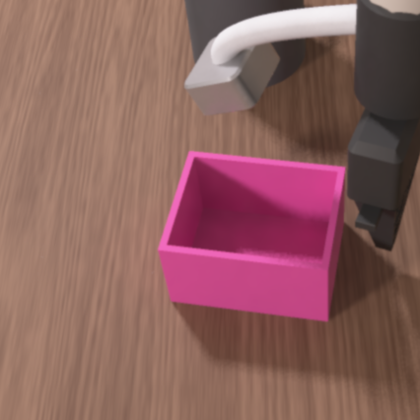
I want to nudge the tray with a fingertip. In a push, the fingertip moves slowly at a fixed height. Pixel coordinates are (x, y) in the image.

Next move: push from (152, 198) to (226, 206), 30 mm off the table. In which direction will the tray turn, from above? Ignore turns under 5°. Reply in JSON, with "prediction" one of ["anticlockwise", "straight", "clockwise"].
{"prediction": "clockwise"}
